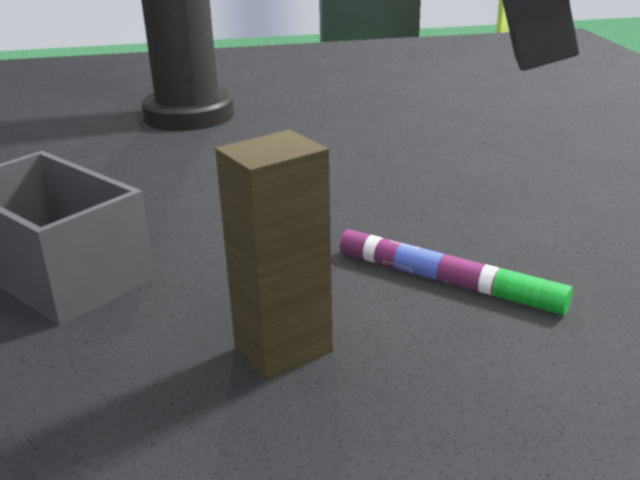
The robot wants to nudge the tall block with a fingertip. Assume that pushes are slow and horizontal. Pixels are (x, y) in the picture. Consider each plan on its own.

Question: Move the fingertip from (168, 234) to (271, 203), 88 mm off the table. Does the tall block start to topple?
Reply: Yes

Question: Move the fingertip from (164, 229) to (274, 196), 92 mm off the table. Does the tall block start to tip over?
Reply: Yes.
